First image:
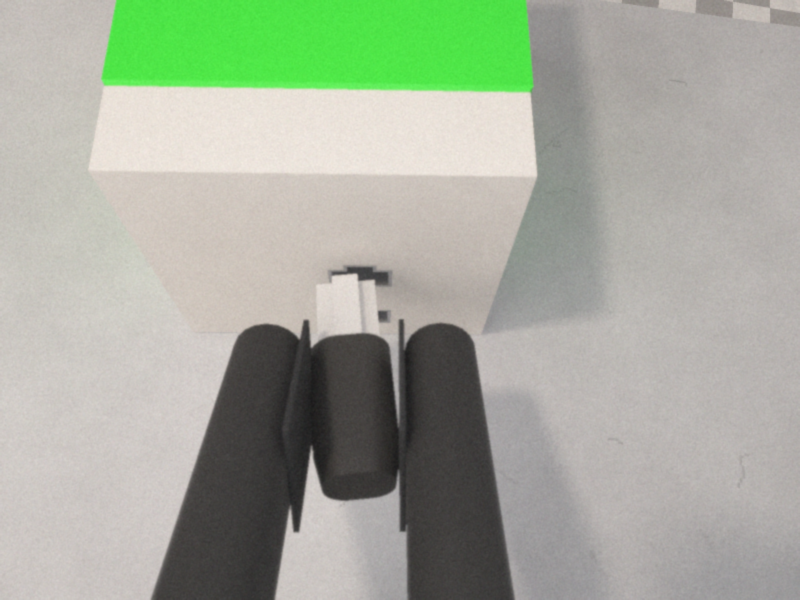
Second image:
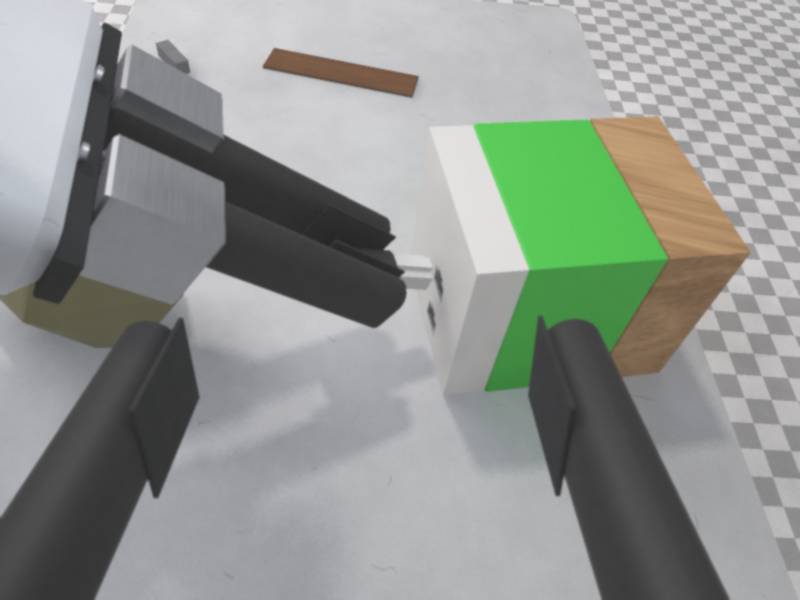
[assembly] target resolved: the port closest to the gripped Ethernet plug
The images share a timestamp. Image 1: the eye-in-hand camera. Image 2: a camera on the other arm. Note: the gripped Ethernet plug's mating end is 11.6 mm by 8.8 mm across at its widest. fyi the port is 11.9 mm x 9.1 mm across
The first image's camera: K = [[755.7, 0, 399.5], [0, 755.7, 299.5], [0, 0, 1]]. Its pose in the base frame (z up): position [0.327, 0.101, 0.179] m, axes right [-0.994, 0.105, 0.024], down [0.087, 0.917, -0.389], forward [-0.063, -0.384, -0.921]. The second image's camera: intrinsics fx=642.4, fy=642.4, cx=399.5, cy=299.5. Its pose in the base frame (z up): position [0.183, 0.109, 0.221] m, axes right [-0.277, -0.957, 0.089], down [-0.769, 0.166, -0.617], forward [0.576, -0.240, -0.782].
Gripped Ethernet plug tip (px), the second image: [425, 272]
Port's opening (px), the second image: [438, 284]
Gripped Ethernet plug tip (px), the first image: [346, 292]
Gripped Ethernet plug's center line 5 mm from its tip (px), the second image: [414, 271]
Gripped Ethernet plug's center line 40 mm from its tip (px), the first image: [358, 469]
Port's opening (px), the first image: [360, 278]
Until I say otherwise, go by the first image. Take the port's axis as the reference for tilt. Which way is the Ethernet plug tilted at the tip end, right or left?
Left
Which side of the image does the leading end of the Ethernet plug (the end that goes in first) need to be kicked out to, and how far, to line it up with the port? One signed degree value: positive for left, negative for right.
-4°
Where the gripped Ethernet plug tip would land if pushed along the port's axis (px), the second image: [438, 271]
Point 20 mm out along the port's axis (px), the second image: [387, 288]
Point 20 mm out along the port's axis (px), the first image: [358, 369]
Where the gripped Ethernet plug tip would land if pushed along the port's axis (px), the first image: [347, 269]
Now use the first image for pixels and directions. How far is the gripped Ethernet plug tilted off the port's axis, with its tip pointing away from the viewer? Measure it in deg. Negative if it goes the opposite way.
18
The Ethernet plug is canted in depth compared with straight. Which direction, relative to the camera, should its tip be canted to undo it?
Toward the camera
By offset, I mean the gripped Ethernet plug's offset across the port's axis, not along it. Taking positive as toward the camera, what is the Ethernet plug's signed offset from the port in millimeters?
+4.0 mm
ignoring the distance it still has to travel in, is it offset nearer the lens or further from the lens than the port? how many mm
nearer the lens, 4.0 mm
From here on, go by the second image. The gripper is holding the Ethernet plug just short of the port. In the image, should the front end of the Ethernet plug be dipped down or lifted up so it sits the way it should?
up
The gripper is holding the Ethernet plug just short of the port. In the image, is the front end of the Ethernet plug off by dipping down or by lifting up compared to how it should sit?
down
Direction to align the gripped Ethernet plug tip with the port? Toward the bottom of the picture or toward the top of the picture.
Down
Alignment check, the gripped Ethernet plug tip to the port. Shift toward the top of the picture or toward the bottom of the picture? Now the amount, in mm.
Down, 4.7 mm
